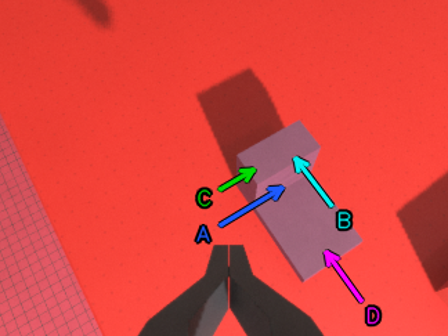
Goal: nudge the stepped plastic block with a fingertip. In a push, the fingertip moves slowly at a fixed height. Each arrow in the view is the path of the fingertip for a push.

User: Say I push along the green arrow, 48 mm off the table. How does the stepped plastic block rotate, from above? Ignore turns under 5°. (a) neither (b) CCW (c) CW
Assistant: c
